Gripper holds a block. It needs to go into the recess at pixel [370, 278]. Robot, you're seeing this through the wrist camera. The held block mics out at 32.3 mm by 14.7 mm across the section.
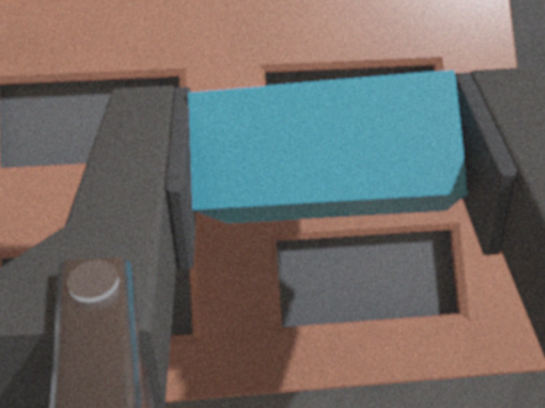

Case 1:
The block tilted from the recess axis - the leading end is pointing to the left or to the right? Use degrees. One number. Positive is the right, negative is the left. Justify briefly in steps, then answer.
Leading end at (330, 168)
20 mm back along its center line: (323, 147)
If it were straight, that would be at (365, 157)
The difference has a component of 40.1 px to the left
At about 7.85 px/mm, that's 40.1 / 7.85 = 5.1 mm
Its rear end leans asin(5.1 / 20) = 15° that way, so its leading end points to the right
Final answer: 15

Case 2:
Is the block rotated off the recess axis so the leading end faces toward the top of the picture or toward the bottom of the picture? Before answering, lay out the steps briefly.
Leading end at (330, 168)
20 mm back along its center line: (323, 147)
If it were straight, that would be at (365, 157)
The difference has a component of 9.9 px toward the top of the picture
At about 7.95 px/mm, that's 9.9 / 7.95 = 1.2 mm
Its rear end leans asin(1.2 / 20) = 3° that way, so its leading end points toward the bottom of the picture
Final answer: down

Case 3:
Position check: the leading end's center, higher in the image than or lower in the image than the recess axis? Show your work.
Leading end at (330, 168), recess at (370, 278)
Gap along the axis ≈ 25.3 mm
Pushed straight in, it lands at (301, 178)
Its miss has a component of 99.4 px toward the top of the picture
Scale that way ≈ 5.55 px/mm
Offset = 99.4 / 5.55 = 17.9 mm
Final answer: higher

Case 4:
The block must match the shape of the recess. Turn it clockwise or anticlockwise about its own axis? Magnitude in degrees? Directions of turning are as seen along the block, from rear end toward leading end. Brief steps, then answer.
Across its leading end, its midline runs from (225, 175) to (441, 161)
Matched to the recess, that would run from (225, 177) to (441, 159)
So it's rolled about 1° clockwise
Final answer: 1° anticlockwise

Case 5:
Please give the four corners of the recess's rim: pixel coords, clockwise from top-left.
(276, 240), (454, 229), (462, 315), (282, 328)

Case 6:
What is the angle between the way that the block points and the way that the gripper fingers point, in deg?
48

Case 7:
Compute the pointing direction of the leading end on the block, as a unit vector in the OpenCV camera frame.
[0.18, 0.20, 0.96]

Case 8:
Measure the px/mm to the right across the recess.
5.4

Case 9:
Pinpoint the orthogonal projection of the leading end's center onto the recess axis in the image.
(415, 289)
